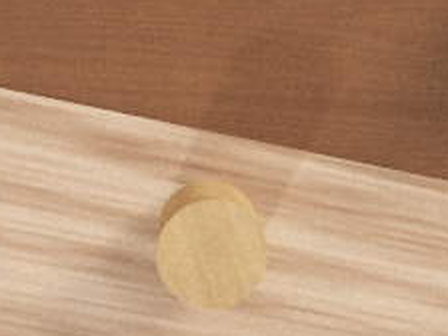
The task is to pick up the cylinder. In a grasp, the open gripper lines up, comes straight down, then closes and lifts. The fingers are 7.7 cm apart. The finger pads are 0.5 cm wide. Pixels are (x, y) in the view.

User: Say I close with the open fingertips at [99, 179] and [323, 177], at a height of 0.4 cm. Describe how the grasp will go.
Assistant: A finger catches its edge, and pushes it aside.
